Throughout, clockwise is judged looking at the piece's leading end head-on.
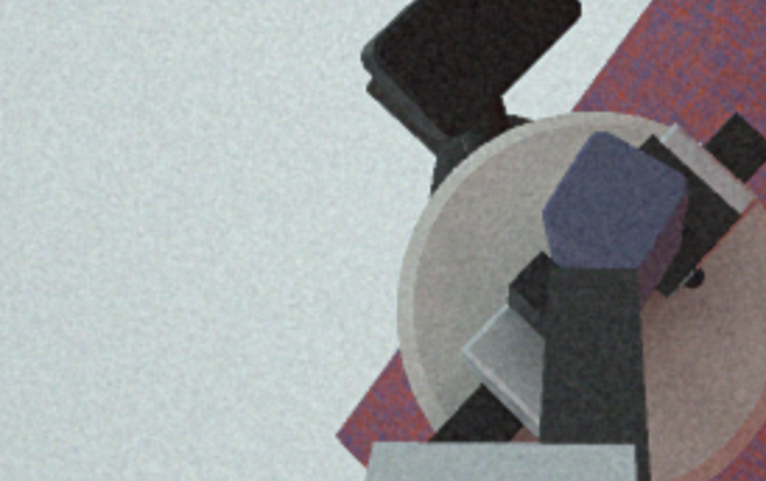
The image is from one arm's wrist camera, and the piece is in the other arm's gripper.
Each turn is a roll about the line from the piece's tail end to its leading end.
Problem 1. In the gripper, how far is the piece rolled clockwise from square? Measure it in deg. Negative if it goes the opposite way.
-11.3
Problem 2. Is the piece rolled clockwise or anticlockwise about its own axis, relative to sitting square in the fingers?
Anticlockwise
